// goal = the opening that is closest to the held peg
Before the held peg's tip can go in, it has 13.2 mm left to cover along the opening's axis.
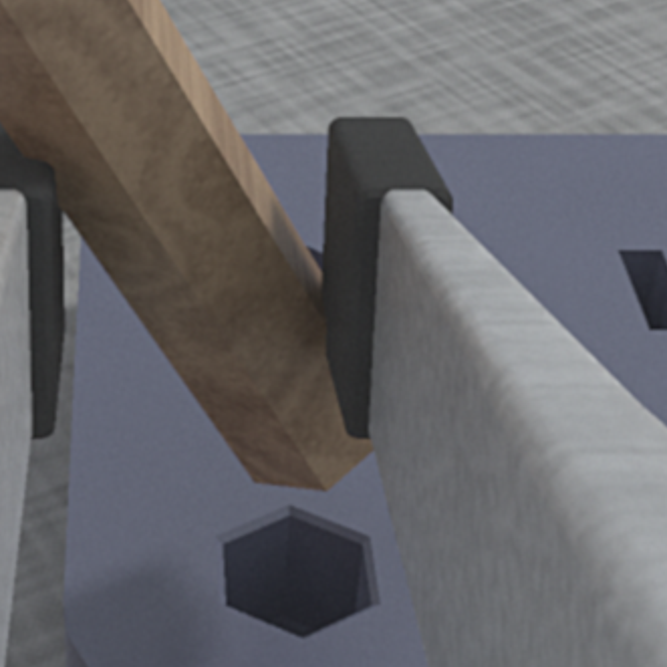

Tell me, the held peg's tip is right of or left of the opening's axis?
right
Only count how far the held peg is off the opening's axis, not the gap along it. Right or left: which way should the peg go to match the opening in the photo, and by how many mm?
Left, 1.0 mm
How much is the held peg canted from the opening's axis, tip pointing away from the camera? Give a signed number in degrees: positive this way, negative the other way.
9
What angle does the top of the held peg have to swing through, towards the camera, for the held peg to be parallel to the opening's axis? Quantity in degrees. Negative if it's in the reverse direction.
-9
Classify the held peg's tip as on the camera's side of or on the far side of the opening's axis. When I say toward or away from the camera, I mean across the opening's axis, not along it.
far side
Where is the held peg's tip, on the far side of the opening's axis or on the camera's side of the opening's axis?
far side
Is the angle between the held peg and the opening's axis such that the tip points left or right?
right
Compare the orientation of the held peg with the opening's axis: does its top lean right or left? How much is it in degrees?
26° left
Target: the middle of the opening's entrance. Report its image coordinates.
(296, 569)
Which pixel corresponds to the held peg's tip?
(319, 429)
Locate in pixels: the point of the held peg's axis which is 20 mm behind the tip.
(215, 269)
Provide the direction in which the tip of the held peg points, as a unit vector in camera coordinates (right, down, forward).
[0.46, 0.67, 0.58]
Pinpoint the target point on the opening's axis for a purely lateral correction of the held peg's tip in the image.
(305, 457)
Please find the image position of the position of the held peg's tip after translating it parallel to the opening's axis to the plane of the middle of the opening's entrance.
(309, 541)
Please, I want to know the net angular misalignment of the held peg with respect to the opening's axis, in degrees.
28
